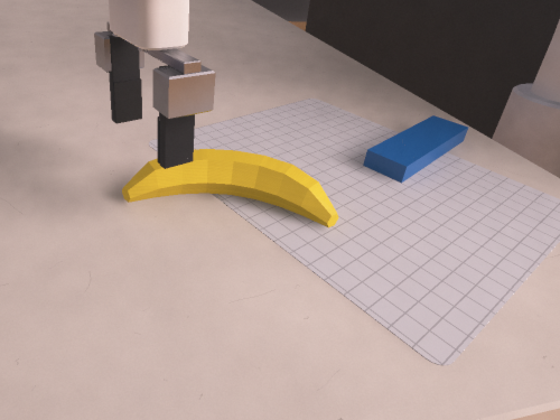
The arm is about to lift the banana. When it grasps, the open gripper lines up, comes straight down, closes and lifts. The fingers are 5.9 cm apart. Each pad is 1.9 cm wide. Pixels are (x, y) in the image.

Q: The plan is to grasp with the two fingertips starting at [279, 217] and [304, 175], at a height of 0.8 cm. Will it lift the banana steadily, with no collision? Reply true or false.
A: true
